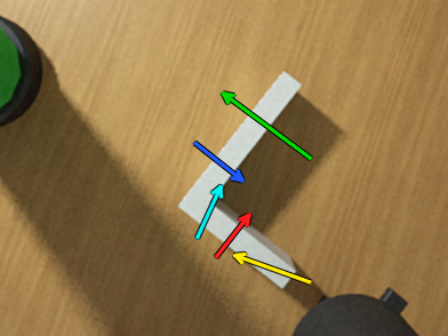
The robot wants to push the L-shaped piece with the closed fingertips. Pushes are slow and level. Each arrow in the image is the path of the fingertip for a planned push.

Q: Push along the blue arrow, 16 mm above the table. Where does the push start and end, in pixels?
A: From (195, 143) to (242, 180)

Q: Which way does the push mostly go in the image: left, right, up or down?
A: right

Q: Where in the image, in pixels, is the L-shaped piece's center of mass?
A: (241, 181)

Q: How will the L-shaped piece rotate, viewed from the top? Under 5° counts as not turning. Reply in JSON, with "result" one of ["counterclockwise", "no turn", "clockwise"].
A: {"result": "no turn"}
